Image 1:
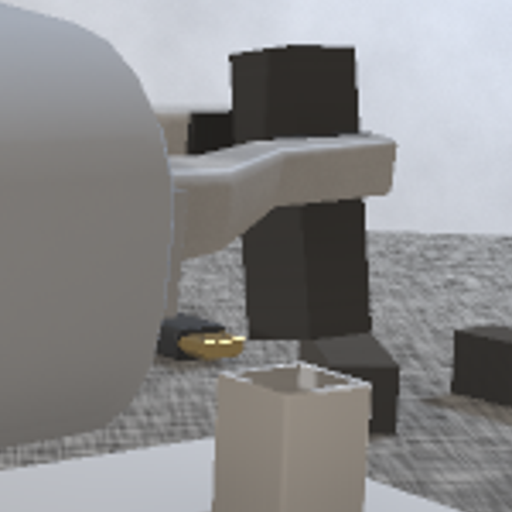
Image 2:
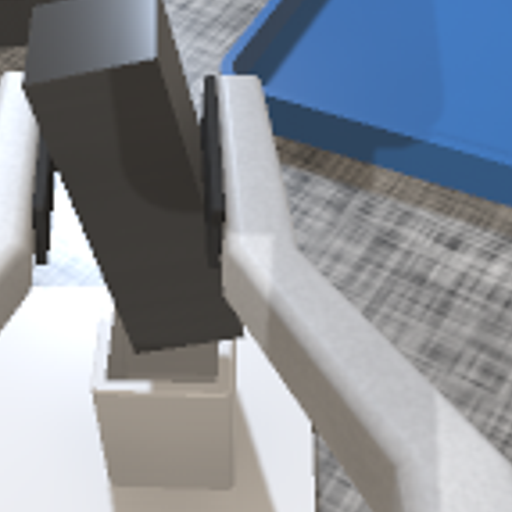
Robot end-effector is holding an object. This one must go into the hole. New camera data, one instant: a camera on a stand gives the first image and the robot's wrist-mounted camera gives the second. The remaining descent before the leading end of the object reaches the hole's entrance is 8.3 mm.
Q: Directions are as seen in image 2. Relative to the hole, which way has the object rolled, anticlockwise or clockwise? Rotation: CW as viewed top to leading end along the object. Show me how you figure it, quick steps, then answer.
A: Across its leading end, its midline runs from (136, 311) to (241, 294)
Matched to the hole, that would run from (136, 308) to (241, 298)
So it's rolled about 4° anticlockwise
=> anticlockwise
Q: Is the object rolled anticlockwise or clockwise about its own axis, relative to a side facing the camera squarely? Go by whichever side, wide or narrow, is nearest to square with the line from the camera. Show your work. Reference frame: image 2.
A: Across its leading end, its midline runs from (136, 311) to (241, 294)
Square to the camera, that would run from (137, 321) to (238, 285)
So it's rolled about 14° clockwise
=> clockwise
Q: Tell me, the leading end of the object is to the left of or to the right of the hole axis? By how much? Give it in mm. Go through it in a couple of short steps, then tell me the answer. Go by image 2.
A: Leading end at (188, 303), hole at (164, 336)
Gap along the axis ≈ 8.3 mm
Pushed straight in, it lands at (190, 338)
Its miss has a component of 26.2 px to the right
Scale that way ≈ 6.7 px/mm
Offset = 26.2 / 6.7 = 3.9 mm
=> 3.9 mm right
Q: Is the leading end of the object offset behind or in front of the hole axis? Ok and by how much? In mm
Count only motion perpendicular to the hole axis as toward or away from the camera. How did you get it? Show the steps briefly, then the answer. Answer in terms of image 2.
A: Image 2: leading end at (188, 303), hole at (164, 336)
Image 1: leading end at (310, 336), hole at (294, 378)
Let g be the gap along the axis, d the offset away from image 2's camera, and s the offset to the right in image 2
s ≈ 3.9 mm
In image 2 it looks 4.3 mm out along the axis: 0.61 g + 0.79 d - 0.02 s = 4.3
In image 1 it looks 7.4 mm out along the axis: 0.98 g + 0.16 d - 0.15 s = 7.4
Solving: g = 8.3 mm, d = -0.9 mm
=> 0.9 mm in front
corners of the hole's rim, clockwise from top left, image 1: (230, 373), (299, 364), (358, 382), (288, 392)
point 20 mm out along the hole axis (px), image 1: (300, 266)
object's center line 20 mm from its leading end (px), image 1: (302, 221)
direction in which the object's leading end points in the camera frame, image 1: [0.06, 0.99, 0.10]
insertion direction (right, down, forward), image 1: [-0.06, 0.97, 0.22]
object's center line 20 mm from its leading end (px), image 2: (154, 207)
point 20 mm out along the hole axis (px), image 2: (154, 246)
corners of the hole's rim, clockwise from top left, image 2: (116, 293), (220, 295), (217, 383), (105, 380)
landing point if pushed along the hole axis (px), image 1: (307, 382)
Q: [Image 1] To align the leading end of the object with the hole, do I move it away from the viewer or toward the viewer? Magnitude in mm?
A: 3.2 mm away
